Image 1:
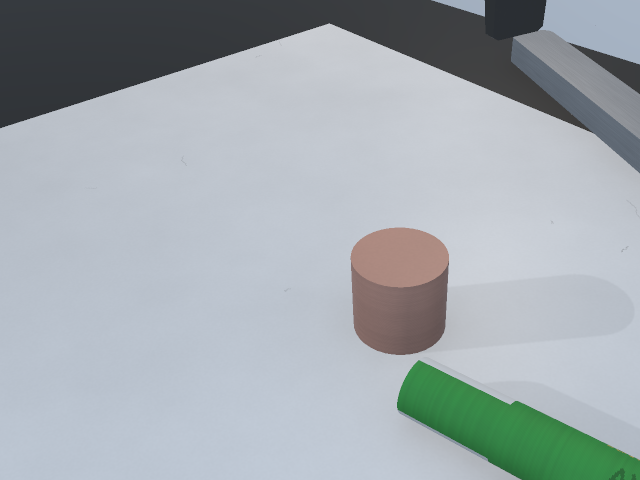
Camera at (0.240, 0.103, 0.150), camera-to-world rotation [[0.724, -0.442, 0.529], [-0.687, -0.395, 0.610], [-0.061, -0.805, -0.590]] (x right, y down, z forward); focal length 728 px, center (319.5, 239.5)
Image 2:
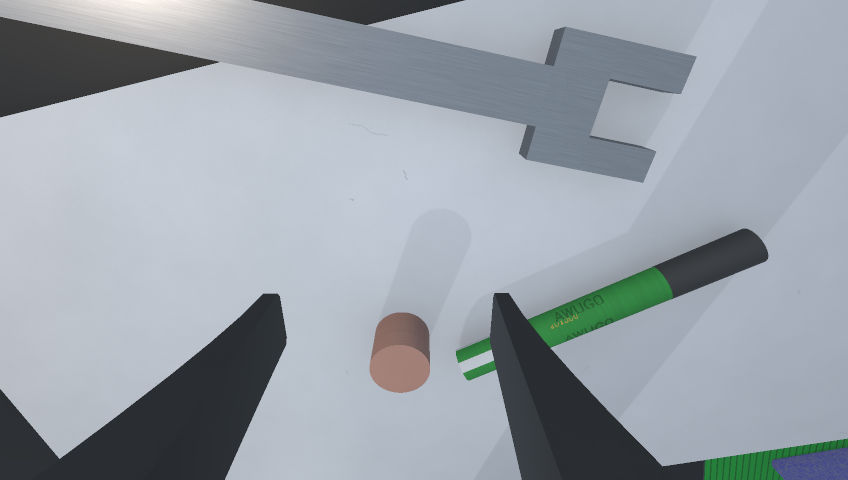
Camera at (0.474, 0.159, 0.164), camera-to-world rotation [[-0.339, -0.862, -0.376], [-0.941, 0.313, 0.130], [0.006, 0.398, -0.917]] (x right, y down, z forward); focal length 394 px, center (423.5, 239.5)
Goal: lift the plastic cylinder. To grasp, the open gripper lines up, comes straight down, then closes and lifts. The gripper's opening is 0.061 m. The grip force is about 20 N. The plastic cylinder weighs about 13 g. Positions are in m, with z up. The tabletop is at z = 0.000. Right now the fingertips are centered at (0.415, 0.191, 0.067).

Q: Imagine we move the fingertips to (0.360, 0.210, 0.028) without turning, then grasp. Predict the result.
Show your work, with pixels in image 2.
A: Open fingertips: (332, 377) and (469, 377)
Their height above the table: 0.028 m
Way in: clear.
Between the pads: nothing. They close 0.003 m short of it.
Answer: The fingers miss it, and close on air.
